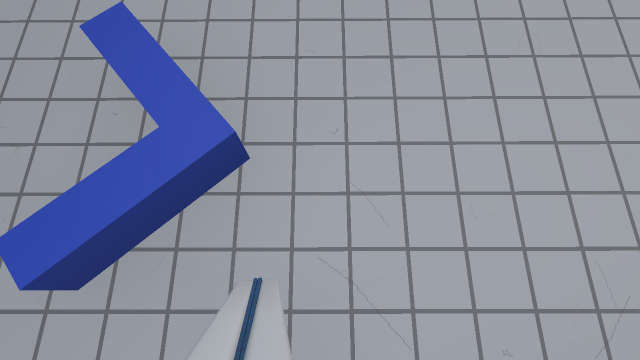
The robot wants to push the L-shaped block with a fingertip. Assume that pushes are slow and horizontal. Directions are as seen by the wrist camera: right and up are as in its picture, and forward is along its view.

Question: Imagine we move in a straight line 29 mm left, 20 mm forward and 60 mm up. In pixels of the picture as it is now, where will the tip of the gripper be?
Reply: [184, 95]

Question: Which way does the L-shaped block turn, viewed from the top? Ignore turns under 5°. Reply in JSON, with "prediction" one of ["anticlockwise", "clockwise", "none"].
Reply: {"prediction": "anticlockwise"}
